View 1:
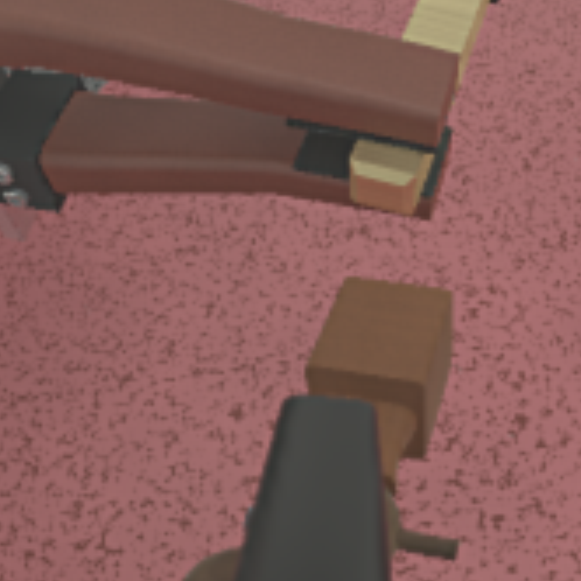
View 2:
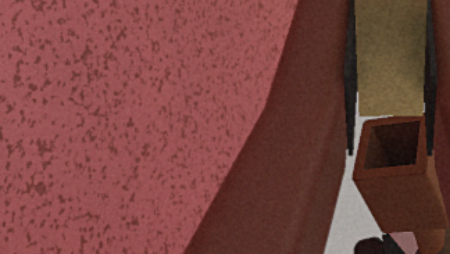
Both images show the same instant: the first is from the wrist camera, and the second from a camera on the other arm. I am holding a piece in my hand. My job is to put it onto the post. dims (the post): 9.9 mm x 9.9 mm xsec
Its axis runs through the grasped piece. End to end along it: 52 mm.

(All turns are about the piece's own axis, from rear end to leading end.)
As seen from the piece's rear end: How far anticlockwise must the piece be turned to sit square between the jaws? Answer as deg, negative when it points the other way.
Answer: -9
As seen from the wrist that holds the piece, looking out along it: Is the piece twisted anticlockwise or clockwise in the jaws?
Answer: Anticlockwise
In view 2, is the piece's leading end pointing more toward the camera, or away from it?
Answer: Toward
